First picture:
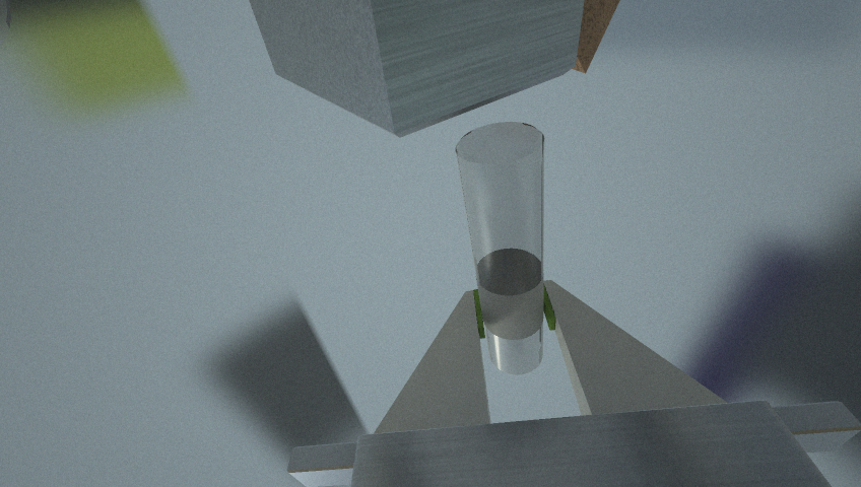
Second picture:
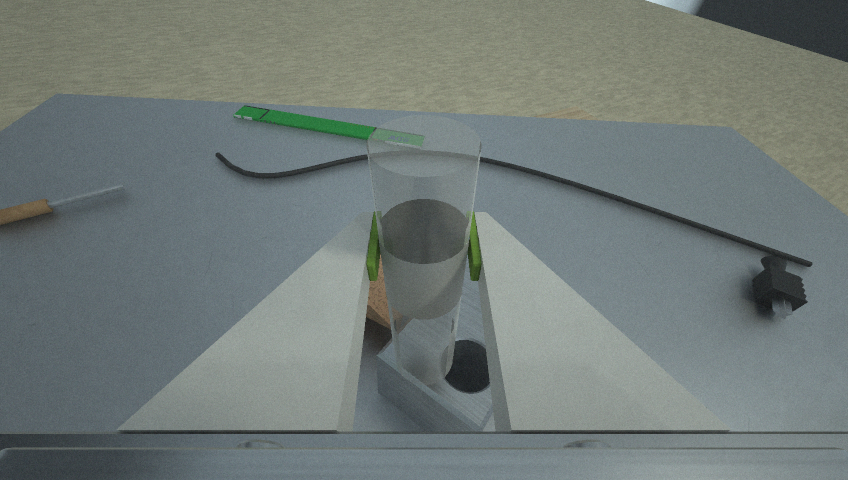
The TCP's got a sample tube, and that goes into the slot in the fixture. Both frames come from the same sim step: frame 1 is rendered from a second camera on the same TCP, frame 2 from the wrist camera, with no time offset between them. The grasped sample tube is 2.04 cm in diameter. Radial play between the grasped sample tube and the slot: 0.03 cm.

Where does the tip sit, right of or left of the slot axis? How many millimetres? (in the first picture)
17.9 mm right
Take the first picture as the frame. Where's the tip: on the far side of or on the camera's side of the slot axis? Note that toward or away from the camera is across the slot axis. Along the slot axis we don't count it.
Camera's side
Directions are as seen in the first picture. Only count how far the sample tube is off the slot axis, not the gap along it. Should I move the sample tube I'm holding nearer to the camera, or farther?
I should move it farther.
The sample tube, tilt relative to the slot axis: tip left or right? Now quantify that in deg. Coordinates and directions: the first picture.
5° left
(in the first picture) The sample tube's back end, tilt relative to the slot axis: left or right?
Right
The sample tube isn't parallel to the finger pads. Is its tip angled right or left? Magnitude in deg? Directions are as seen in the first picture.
0°
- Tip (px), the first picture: (498, 138)
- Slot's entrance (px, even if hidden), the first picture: (416, 96)
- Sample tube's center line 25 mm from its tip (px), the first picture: (505, 223)
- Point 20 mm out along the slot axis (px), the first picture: (426, 176)
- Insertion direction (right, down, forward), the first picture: [-0.11, -0.77, -0.63]
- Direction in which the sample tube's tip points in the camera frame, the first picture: [-0.19, -0.76, -0.62]
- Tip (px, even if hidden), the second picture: (424, 357)
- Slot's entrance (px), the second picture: (467, 363)
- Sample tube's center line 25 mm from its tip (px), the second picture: (424, 321)
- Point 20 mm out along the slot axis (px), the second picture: (477, 339)
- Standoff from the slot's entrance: 10.5 mm
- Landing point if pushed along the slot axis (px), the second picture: (421, 369)
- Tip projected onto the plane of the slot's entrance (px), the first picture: (498, 91)
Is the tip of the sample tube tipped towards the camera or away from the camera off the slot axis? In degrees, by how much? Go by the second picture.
1° away
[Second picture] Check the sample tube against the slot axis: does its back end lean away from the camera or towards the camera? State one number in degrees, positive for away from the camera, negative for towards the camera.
-1
